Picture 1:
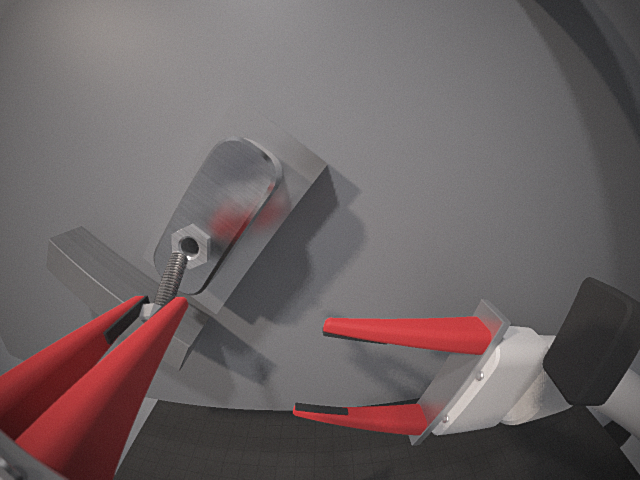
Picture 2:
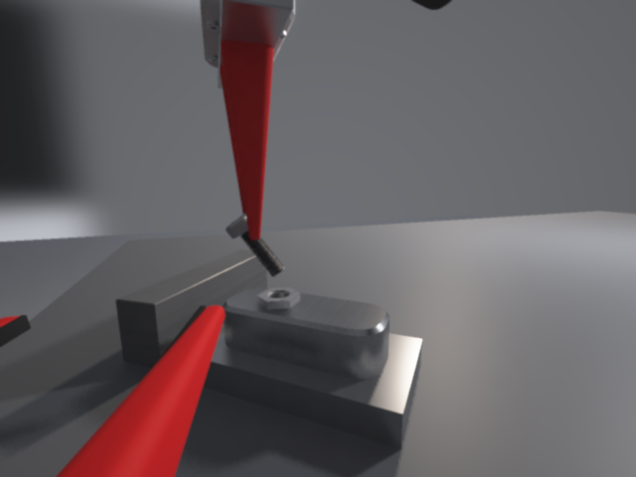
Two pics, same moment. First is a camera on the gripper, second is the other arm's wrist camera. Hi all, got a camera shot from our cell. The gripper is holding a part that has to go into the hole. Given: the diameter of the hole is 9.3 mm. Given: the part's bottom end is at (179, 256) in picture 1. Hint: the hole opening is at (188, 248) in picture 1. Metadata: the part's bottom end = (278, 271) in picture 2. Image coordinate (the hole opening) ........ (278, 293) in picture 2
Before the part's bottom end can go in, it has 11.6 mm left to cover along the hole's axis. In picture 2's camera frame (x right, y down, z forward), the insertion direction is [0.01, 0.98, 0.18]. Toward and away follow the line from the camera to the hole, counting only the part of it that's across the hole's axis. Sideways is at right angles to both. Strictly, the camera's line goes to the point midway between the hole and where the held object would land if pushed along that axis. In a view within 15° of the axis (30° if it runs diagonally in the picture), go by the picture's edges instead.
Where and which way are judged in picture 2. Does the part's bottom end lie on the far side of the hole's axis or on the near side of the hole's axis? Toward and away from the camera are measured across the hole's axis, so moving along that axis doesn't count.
near side
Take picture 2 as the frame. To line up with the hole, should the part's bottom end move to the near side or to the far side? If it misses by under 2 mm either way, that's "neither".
neither
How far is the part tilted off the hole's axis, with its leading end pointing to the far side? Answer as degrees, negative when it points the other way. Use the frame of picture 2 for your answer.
2
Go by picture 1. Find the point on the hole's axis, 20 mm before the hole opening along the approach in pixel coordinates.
(167, 263)
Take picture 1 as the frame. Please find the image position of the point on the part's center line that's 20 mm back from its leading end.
(164, 299)
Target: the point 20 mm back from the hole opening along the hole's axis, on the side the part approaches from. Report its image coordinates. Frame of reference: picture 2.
(277, 254)
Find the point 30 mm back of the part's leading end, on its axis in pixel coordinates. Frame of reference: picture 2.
(238, 221)
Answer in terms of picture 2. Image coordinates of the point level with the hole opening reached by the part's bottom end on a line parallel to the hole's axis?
(279, 295)
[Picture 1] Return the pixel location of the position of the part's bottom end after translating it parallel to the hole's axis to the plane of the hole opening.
(191, 248)
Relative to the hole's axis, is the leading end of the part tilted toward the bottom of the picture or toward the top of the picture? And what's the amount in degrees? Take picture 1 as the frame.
up, 28°
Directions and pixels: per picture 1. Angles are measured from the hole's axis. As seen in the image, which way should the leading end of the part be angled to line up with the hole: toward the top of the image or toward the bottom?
bottom
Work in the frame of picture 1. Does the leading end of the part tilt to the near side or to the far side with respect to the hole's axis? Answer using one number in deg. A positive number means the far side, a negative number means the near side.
-21
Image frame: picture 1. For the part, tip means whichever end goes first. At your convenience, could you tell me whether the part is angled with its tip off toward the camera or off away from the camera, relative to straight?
Toward
